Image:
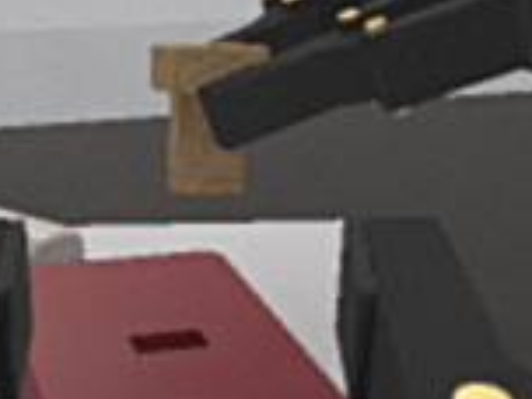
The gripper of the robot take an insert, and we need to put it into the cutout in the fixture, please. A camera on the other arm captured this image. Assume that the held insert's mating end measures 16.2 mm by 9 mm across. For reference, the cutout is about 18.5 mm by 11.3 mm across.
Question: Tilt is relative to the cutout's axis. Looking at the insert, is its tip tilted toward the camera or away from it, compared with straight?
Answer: toward
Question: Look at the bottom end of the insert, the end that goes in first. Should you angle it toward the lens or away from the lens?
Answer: away
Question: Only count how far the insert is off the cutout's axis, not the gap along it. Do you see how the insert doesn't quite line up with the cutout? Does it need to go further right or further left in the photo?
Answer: It needs to go further left.
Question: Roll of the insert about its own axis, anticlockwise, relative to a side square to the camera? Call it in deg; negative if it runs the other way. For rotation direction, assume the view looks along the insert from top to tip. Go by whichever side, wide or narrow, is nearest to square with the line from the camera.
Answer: 16.6
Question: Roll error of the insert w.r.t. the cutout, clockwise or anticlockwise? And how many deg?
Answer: 0.0 degrees
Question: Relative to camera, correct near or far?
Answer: Near
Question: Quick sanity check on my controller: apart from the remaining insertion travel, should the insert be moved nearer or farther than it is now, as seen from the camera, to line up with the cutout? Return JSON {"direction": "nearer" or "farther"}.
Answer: {"direction": "nearer"}
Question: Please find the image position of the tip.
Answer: [204, 193]
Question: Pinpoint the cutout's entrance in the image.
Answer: [168, 341]
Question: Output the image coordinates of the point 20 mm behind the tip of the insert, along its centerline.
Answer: [206, 110]
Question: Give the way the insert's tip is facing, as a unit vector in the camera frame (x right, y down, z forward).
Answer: [-0.02, 0.98, 0.19]
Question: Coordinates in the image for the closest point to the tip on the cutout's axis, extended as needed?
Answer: [168, 208]
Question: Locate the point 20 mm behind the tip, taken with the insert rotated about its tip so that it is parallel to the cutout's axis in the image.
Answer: [205, 112]
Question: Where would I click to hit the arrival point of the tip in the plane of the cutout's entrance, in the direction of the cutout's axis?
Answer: [203, 321]
